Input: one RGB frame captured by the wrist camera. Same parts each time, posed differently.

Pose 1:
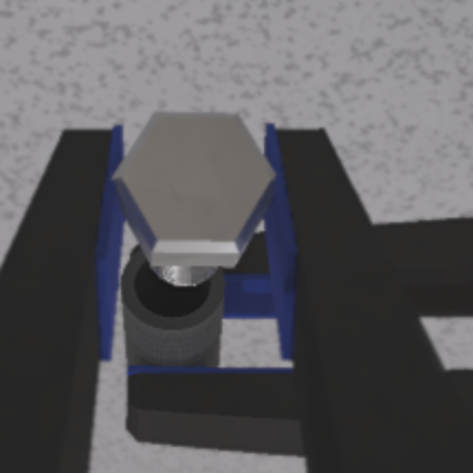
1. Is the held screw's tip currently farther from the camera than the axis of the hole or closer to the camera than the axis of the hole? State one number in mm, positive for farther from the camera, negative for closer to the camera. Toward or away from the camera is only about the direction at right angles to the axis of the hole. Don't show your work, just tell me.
0

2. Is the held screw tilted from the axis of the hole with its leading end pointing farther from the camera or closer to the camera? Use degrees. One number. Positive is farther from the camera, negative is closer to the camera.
+17
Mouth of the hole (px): (172, 283)
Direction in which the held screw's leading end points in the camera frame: [-0.04, 0.42, 0.91]

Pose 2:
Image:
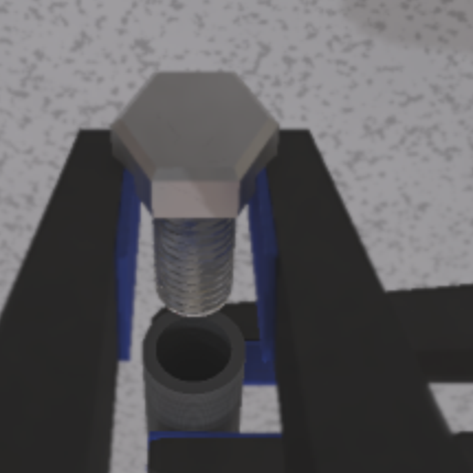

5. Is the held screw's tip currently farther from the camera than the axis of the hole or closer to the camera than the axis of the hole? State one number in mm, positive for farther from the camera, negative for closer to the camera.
0

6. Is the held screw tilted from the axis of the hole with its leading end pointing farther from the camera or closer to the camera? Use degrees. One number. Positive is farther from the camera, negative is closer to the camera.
0
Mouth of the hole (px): (193, 349)
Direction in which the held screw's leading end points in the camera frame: [0.00, 0.72, 0.69]

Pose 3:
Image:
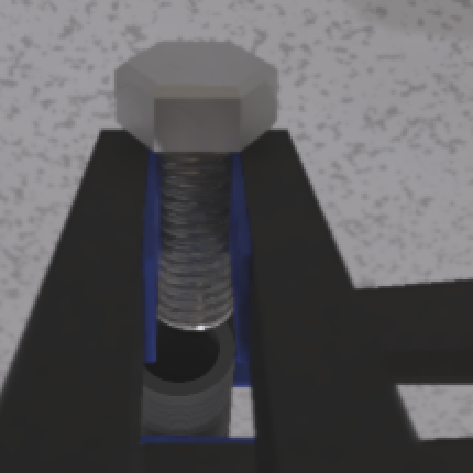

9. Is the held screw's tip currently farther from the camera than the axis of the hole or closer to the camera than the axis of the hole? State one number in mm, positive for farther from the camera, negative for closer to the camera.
0

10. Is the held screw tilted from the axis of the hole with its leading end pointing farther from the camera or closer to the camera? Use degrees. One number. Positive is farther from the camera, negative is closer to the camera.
-25
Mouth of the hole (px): (178, 347)
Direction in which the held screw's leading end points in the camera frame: [-0.01, 0.95, 0.32]

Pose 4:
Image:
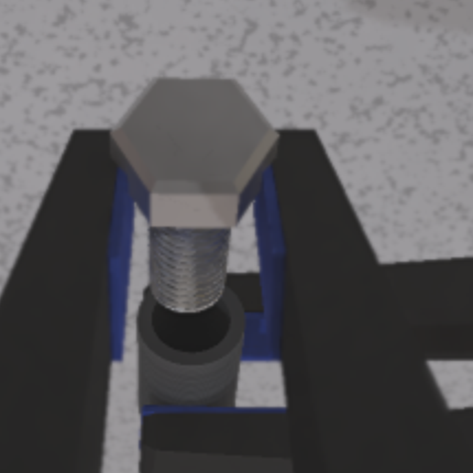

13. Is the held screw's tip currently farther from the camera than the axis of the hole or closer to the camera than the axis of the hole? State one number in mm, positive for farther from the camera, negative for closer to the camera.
+1

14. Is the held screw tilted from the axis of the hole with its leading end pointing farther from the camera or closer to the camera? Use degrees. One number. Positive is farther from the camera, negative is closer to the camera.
+4
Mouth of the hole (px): (191, 318)
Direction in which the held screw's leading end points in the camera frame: [-0.02, 0.68, 0.74]

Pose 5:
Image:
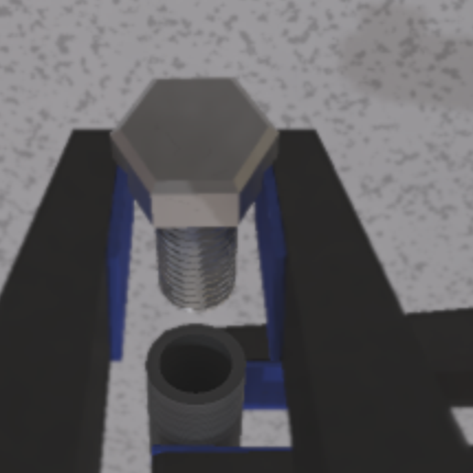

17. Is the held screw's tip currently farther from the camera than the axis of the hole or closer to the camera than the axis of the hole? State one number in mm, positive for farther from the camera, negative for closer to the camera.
-2

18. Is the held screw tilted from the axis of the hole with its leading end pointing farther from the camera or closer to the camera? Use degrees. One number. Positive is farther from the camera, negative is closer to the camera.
+8
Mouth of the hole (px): (195, 363)
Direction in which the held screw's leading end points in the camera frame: [0.02, 0.68, 0.74]

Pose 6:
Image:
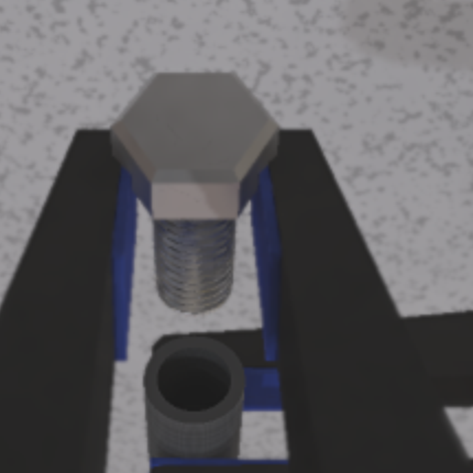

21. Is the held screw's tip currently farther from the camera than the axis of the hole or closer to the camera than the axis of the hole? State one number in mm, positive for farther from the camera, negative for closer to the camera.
+2

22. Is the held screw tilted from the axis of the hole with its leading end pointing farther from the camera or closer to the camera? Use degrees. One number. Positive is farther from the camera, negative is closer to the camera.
0
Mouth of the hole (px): (194, 379)
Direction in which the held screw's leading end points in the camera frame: [0.01, 0.72, 0.70]

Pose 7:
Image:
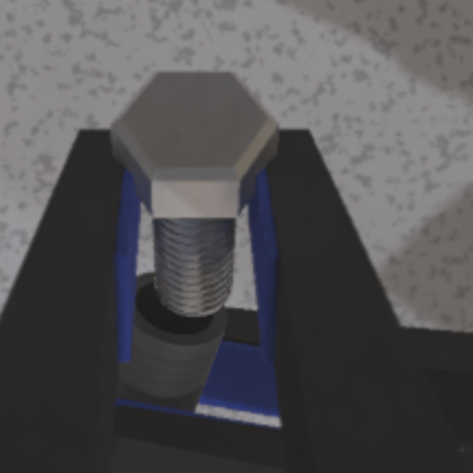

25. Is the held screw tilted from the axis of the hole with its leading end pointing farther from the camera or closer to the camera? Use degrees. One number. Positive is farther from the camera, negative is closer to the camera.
+19
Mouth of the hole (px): (174, 307)
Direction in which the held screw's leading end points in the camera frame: [0.00, 0.72, 0.69]
